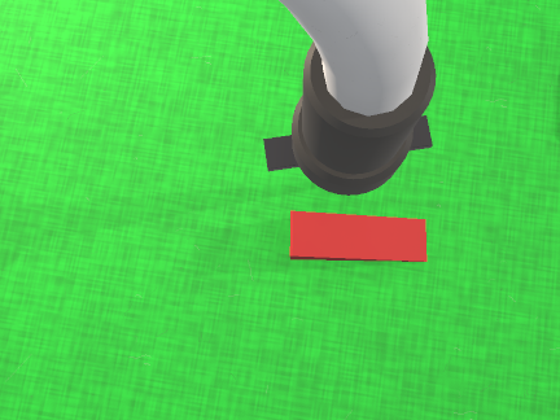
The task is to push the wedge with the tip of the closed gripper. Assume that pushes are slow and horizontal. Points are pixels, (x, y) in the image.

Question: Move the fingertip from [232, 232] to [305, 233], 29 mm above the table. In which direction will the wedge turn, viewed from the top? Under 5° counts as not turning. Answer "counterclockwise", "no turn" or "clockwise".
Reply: no turn
